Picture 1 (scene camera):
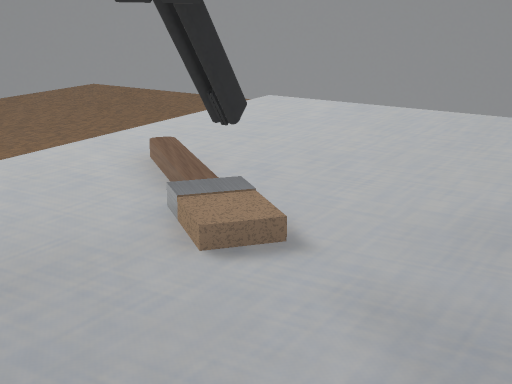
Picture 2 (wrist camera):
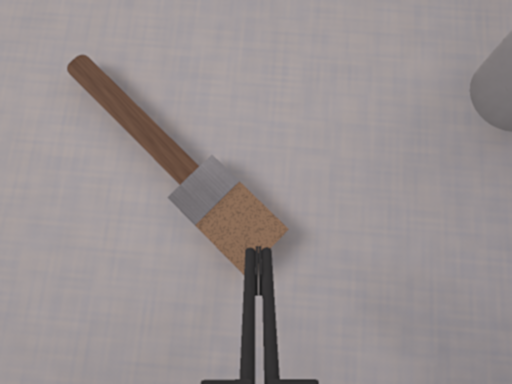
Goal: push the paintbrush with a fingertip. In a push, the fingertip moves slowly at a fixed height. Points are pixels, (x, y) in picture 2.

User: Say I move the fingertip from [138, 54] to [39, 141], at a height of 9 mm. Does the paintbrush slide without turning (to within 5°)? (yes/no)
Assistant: no
